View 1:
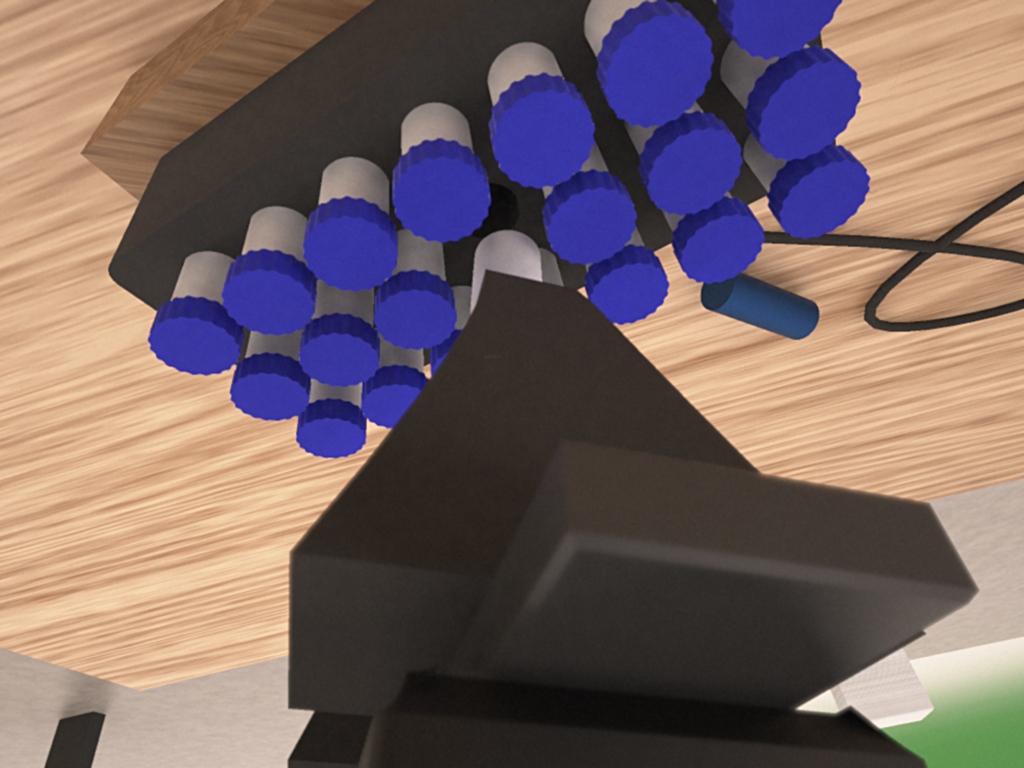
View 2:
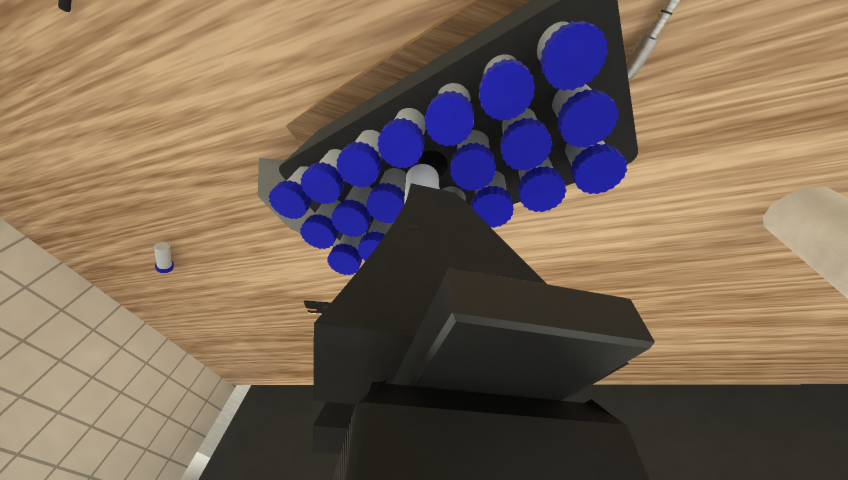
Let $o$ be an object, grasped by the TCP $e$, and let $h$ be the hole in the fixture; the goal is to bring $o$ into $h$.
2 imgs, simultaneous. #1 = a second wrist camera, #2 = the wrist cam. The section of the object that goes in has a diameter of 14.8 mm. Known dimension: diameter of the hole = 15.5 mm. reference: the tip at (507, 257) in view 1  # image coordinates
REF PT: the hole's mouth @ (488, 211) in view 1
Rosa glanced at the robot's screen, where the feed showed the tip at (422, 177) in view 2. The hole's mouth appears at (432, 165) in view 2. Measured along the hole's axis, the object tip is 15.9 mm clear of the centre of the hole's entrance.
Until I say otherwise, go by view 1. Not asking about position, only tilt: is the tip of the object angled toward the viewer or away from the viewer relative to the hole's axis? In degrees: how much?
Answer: 5.4 degrees away
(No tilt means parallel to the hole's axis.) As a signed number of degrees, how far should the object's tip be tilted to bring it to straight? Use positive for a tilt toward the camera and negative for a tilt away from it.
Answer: +5.4°
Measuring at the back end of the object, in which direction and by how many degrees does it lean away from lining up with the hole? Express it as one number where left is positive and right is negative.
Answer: +6.7°
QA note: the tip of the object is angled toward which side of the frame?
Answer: Right
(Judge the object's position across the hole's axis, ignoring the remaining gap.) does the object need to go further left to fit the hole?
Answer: yes
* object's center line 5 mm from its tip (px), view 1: (507, 269)
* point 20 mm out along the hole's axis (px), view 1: (497, 263)
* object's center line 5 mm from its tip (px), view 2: (422, 183)
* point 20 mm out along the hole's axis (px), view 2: (427, 185)
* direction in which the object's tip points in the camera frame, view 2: [0.00, -0.70, 0.71]
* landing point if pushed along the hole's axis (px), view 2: (426, 161)
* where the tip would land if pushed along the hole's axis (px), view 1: (499, 216)
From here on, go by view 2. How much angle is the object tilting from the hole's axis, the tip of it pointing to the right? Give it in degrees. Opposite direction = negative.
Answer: -8.2
